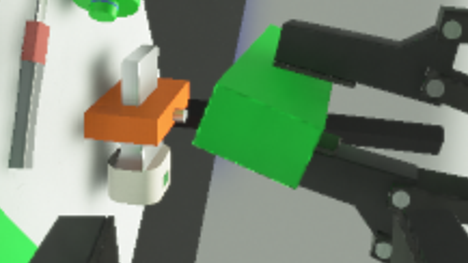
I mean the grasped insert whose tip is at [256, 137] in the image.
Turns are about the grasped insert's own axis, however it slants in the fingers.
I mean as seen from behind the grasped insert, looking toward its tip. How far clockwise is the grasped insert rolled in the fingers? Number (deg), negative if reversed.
-9

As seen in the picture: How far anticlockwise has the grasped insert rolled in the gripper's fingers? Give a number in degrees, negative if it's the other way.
-9

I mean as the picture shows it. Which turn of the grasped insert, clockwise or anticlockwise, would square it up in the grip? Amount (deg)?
Anticlockwise, 9 degrees

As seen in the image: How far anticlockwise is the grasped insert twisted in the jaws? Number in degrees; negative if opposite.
-9
